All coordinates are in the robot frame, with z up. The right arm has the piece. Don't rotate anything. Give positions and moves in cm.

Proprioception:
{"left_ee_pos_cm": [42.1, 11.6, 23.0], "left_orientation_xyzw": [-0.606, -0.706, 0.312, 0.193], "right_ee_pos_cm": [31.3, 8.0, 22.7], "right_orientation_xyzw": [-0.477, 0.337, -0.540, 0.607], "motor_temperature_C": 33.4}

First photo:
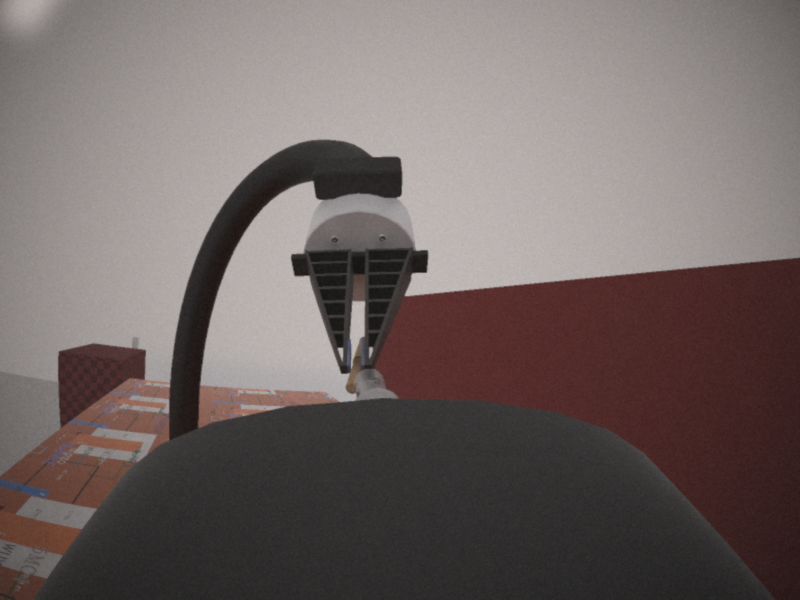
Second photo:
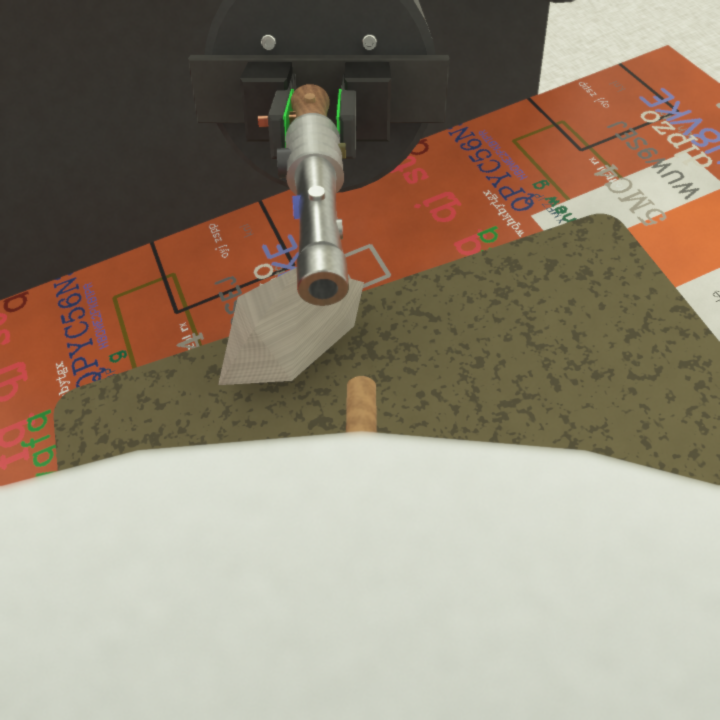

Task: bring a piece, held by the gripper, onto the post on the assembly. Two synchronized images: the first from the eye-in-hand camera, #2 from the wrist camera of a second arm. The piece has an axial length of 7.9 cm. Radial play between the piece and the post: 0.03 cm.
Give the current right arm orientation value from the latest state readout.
[-0.477, 0.337, -0.540, 0.607]
